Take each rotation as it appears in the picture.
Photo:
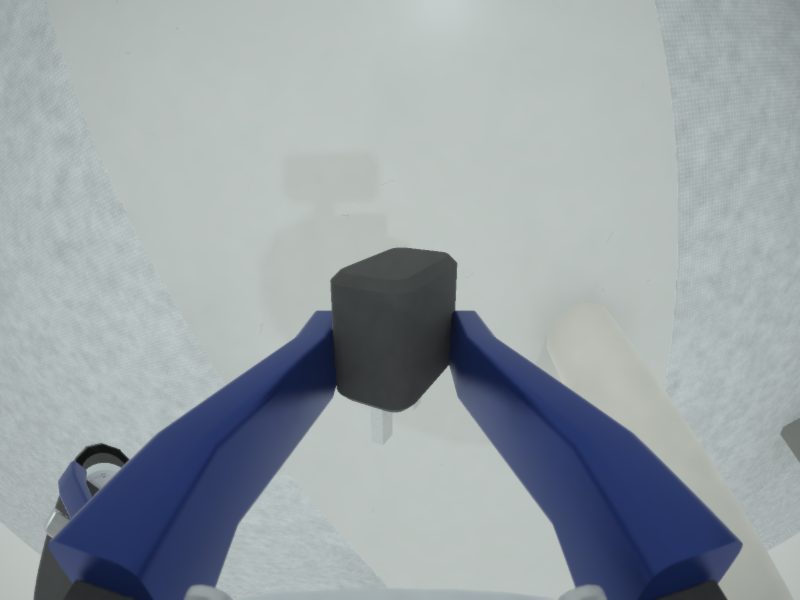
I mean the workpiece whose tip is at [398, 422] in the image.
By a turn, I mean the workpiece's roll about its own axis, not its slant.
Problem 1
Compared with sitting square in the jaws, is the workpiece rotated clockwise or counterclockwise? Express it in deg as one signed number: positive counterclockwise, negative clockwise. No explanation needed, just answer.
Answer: -27.8
